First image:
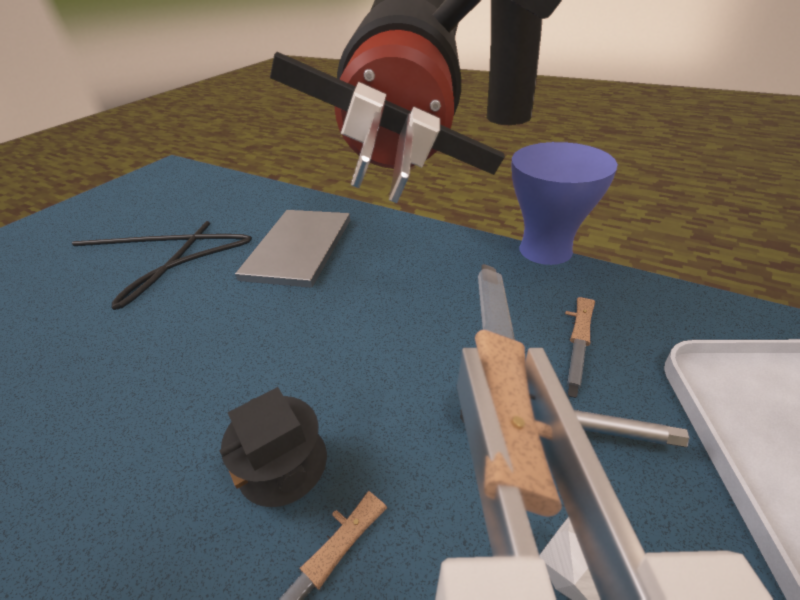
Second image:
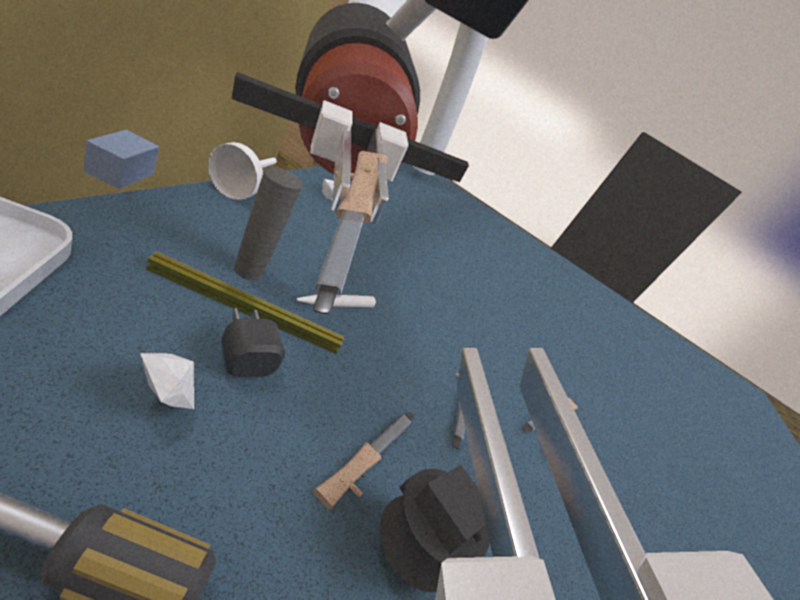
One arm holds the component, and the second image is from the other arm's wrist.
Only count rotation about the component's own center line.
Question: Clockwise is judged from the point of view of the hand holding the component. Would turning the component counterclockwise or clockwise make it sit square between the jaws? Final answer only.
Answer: counterclockwise
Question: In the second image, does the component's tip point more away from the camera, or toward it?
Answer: toward
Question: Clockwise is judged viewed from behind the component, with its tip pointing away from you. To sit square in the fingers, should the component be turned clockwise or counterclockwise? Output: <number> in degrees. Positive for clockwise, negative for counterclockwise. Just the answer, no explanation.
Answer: -17
